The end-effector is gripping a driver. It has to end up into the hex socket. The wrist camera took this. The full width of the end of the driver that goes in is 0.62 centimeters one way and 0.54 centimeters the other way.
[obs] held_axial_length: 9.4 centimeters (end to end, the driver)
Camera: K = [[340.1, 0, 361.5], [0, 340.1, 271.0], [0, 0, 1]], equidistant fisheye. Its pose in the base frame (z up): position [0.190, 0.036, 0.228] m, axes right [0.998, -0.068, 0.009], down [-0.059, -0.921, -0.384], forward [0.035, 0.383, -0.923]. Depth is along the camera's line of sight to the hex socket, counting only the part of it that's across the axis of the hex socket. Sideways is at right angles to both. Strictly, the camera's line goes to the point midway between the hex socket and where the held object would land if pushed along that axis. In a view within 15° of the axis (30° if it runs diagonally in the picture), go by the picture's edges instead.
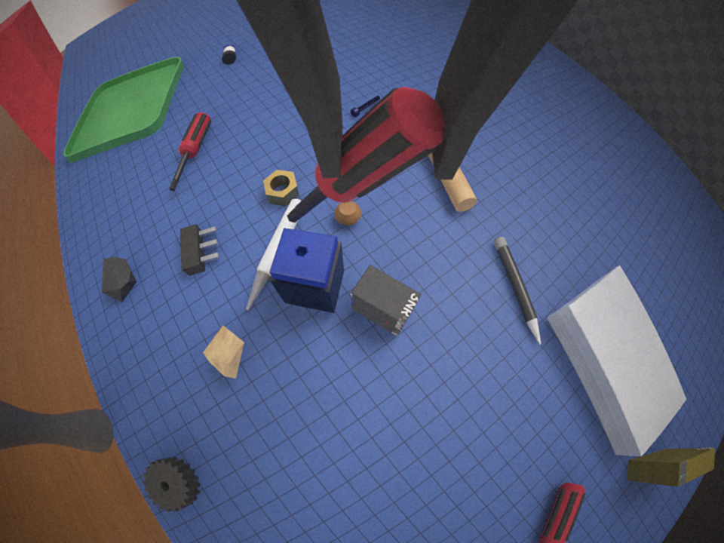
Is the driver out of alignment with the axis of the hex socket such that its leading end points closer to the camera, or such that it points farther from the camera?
Farther

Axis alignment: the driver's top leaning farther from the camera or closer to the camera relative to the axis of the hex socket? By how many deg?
21.1 degrees closer

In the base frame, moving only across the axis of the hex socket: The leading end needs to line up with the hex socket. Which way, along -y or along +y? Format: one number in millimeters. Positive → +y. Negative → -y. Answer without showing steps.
-1.5

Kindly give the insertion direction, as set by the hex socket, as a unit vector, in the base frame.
[0.00, 0.00, -1.00]

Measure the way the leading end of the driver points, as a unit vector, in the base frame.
[-0.53, 0.17, -0.83]

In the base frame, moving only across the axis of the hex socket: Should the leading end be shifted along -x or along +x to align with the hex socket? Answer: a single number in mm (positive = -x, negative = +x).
0.5

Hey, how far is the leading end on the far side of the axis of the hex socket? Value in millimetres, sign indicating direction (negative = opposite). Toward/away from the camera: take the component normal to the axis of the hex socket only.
1.3

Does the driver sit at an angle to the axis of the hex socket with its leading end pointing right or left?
Left

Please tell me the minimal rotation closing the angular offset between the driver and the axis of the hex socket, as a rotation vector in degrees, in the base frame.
[-10, -32, 0]

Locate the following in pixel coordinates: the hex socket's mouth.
(301, 250)

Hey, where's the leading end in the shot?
(292, 217)

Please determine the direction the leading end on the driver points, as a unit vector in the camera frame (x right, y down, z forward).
[-0.55, 0.19, 0.81]

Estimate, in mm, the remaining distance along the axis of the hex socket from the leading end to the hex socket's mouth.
33.5 mm

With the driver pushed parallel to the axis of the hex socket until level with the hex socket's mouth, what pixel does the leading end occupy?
(302, 248)

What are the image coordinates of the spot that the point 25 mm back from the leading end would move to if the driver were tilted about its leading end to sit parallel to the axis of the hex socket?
(282, 186)
